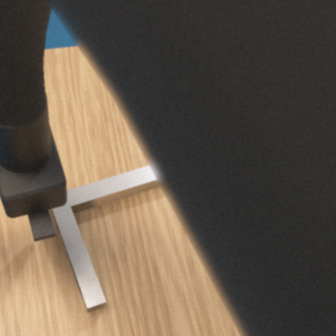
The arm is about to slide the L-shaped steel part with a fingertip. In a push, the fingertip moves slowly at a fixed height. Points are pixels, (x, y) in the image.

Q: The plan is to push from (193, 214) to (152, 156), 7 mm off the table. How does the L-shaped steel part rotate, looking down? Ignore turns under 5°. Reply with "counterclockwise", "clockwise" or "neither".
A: counterclockwise
